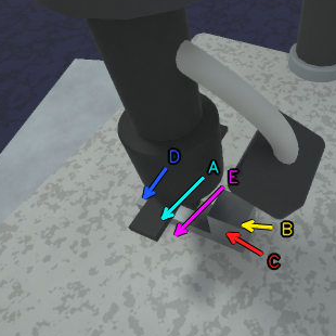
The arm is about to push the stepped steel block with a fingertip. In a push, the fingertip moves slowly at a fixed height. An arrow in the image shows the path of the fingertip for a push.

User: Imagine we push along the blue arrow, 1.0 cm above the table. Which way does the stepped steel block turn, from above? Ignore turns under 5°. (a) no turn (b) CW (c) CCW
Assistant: c
